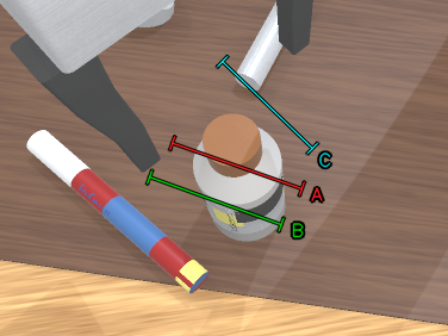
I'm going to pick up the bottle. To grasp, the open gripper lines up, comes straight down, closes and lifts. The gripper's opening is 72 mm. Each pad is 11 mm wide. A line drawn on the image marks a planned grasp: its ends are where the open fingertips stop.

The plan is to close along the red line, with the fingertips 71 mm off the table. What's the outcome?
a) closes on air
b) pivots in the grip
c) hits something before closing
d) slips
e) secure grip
e
